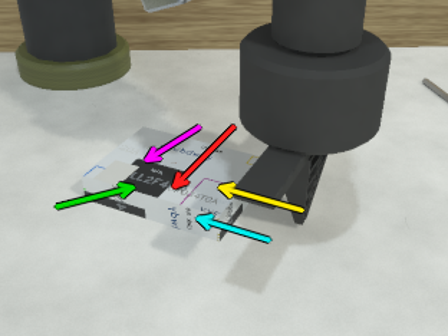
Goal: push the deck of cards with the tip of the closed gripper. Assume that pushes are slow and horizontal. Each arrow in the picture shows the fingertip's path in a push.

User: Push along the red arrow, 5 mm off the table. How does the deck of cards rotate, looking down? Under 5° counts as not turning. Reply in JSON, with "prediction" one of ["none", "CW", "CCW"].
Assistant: {"prediction": "none"}
